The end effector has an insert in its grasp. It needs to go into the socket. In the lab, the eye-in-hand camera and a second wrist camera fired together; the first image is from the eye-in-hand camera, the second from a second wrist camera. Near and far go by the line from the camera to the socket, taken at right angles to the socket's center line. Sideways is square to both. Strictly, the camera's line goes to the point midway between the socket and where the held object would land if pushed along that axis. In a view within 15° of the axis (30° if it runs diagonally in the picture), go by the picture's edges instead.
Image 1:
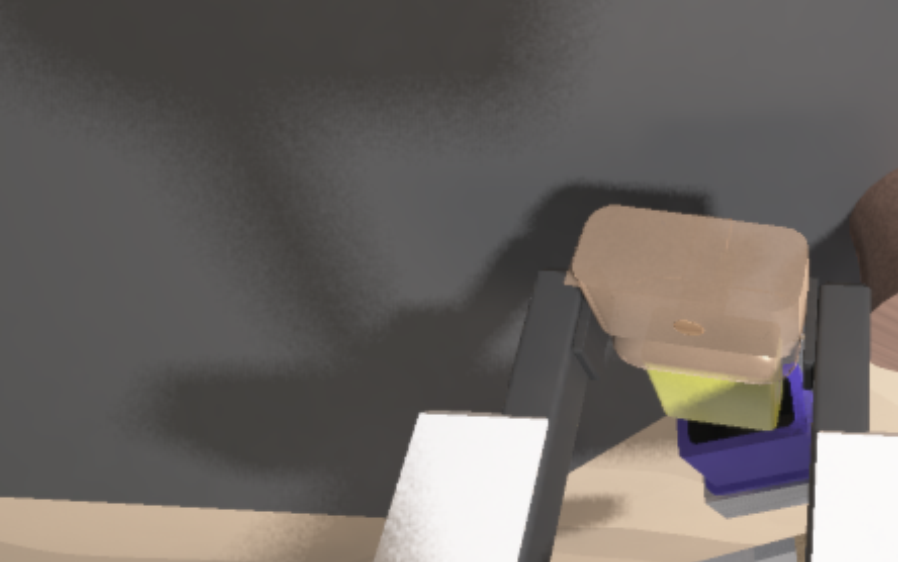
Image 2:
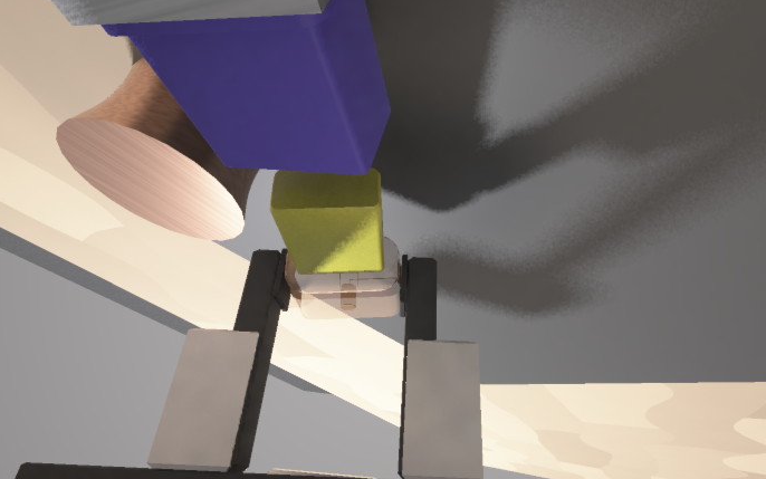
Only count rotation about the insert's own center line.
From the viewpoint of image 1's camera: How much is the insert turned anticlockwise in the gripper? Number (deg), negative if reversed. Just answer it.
-5.6
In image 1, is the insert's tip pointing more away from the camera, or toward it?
Away
